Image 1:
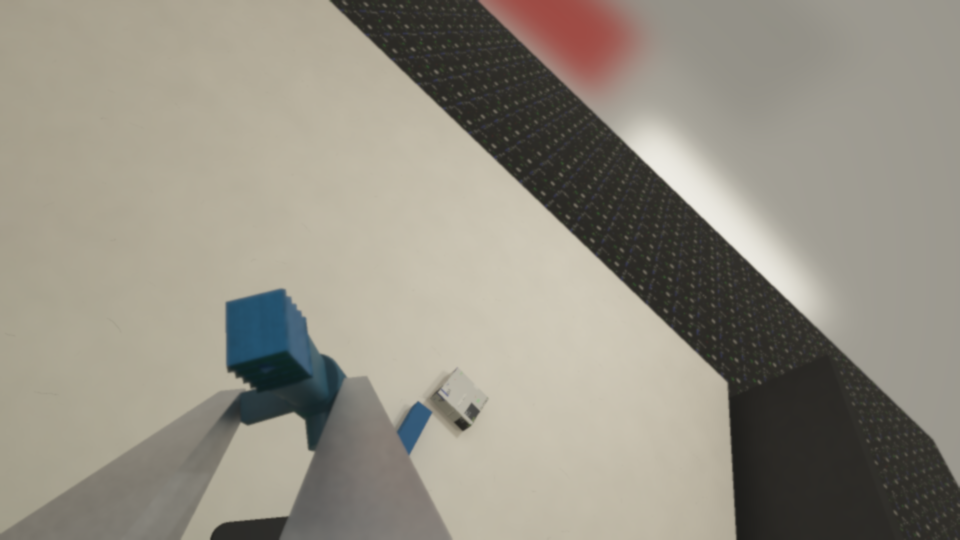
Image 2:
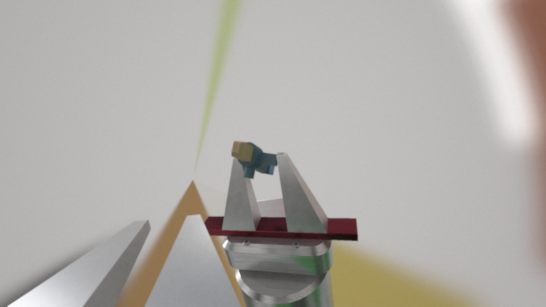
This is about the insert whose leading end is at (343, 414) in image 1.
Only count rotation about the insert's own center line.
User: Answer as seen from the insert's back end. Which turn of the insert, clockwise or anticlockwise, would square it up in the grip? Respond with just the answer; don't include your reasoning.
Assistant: Clockwise
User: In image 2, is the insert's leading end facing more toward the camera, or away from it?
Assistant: Toward
